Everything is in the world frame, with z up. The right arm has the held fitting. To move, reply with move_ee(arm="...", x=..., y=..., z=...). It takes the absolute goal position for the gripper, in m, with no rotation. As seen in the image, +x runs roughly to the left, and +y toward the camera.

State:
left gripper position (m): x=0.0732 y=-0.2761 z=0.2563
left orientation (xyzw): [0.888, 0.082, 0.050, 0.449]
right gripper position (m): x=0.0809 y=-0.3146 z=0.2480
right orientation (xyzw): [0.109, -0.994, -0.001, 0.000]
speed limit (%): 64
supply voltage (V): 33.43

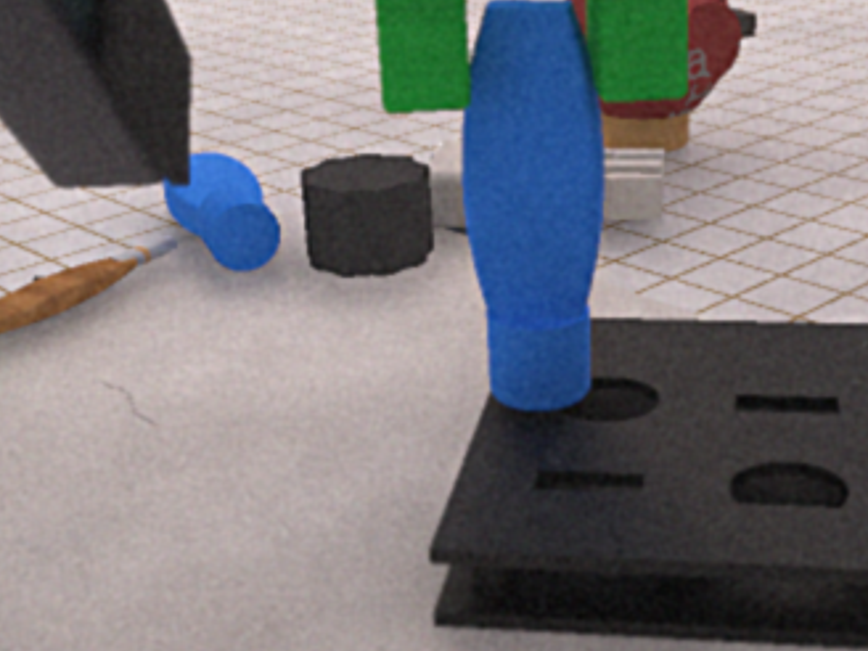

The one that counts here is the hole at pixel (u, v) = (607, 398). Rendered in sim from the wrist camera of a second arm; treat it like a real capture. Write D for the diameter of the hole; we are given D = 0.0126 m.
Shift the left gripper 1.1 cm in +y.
move_ee(arm="left", x=0.0732, y=-0.2651, z=0.2563)

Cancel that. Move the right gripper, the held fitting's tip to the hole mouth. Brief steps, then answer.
Now at x=0.0809 y=-0.3146 z=0.2480
Move by x=-0.0079 y=-0.0004 z=-0.0014
x: 0.0809 - 0.0079 = 0.0730
y: -0.3146 - 0.0004 = -0.3150
z: 0.2480 - 0.0014 = 0.2466
Answer: move_ee(arm="right", x=0.0730, y=-0.3150, z=0.2466)

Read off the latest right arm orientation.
[0.109, -0.994, -0.001, 0.000]
